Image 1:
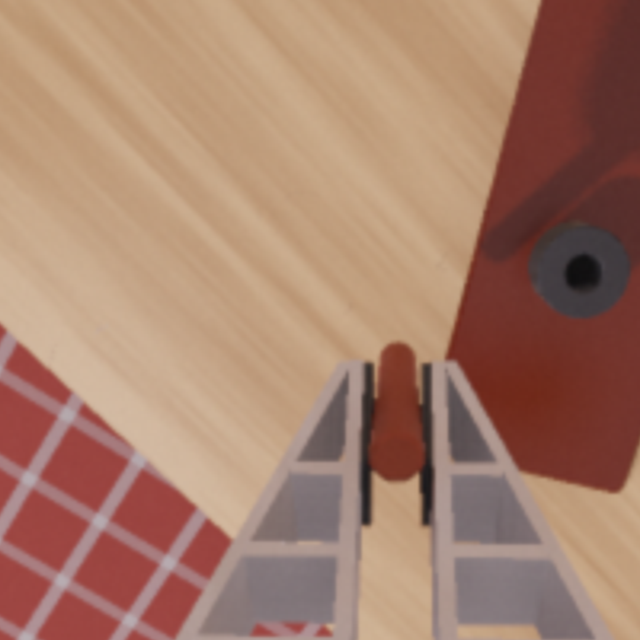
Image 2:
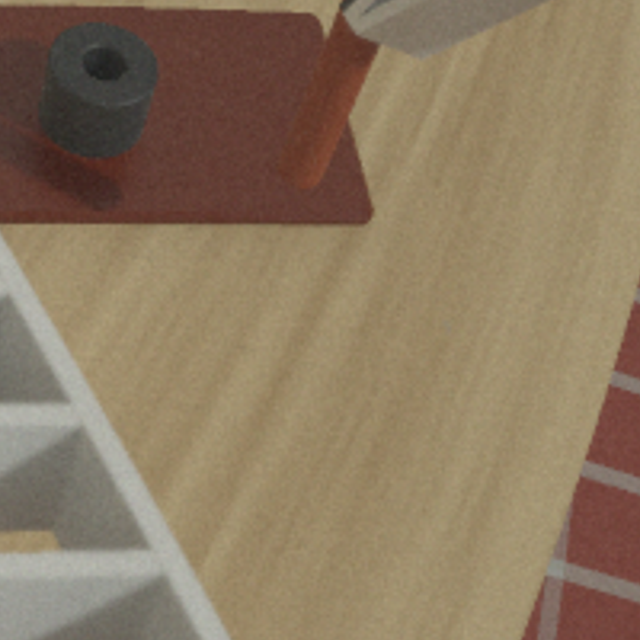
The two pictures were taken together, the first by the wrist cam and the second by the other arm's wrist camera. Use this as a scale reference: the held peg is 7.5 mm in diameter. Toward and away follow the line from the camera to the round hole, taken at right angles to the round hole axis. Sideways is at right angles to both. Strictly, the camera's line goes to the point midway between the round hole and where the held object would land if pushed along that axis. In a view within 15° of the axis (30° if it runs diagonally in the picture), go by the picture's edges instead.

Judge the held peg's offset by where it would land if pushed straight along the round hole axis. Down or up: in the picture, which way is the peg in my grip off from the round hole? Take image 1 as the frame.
down
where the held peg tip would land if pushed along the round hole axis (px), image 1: [397, 345]
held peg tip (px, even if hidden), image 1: [397, 358]
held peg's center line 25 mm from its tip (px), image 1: [397, 387]
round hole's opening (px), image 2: [104, 62]
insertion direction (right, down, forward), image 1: [0.02, -0.30, 0.95]
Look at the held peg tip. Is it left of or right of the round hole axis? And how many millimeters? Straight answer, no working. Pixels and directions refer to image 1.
left, 39.9 mm
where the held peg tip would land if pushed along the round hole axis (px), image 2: [274, 225]
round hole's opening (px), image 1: [584, 273]
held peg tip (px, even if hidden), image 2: [298, 172]
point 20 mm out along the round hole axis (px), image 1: [604, 284]
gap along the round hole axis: 14.6 mm
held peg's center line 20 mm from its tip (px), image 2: [333, 89]
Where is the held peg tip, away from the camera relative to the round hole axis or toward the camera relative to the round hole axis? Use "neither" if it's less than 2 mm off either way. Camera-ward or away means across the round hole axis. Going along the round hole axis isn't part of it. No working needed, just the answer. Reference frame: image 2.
toward
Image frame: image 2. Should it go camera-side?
No.
